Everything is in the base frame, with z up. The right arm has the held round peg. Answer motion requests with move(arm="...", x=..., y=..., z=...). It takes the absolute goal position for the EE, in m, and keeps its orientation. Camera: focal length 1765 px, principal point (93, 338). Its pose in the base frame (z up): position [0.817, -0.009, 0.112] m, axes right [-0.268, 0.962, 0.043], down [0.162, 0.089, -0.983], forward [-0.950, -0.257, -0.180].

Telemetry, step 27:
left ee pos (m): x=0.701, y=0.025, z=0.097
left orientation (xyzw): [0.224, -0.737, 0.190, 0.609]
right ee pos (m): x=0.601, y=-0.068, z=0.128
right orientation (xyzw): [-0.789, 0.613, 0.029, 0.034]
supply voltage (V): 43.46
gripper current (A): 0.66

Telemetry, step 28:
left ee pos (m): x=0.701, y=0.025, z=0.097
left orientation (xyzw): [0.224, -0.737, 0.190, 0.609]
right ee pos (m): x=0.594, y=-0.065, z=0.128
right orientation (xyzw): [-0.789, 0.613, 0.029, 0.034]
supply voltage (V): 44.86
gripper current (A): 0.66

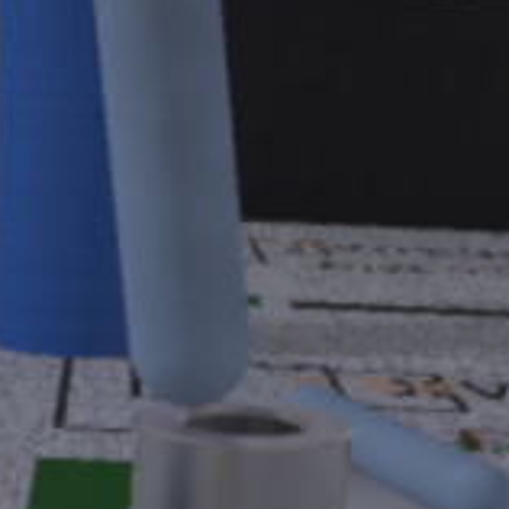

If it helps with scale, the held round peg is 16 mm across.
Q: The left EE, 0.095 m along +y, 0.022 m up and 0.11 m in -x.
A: move(arm="left", x=0.591, y=0.120, z=0.119)
